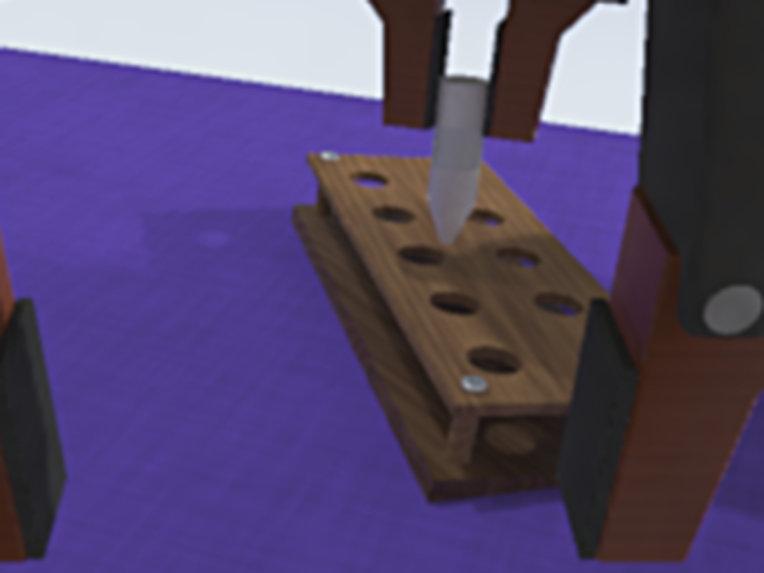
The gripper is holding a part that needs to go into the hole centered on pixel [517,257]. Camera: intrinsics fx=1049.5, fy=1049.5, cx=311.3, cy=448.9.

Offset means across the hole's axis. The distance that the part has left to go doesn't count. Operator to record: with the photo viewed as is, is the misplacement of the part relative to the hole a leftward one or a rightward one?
Leftward

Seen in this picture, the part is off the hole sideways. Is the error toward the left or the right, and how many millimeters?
Toward the left, 18 mm

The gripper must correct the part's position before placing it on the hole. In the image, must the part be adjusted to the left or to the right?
To the right

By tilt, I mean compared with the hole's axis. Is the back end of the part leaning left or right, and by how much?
Left, 4.5°

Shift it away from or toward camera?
Away

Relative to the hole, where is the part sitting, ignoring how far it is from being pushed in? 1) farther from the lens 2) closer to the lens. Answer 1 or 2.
2

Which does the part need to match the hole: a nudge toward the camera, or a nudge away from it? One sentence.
It needs a nudge away from the camera.
